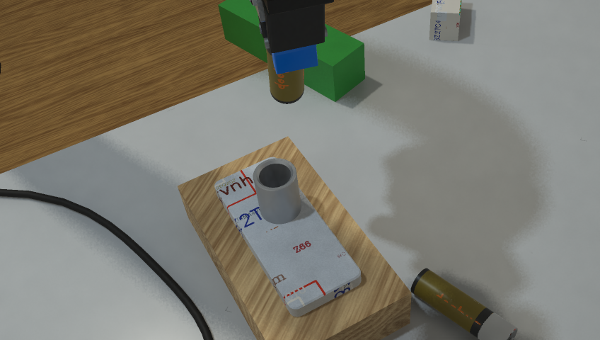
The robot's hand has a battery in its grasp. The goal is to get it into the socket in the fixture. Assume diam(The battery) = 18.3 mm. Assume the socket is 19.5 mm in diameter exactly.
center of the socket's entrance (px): (274, 173)
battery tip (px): (287, 89)
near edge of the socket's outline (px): (276, 185)
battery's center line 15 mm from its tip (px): (286, 74)
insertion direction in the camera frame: [0.09, 0.67, 0.74]
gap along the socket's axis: 64 mm
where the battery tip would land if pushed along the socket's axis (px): (298, 170)
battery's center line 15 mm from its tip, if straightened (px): (284, 67)
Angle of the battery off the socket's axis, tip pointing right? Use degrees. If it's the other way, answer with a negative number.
-2
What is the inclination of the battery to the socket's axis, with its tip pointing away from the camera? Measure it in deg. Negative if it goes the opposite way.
21
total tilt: 21°
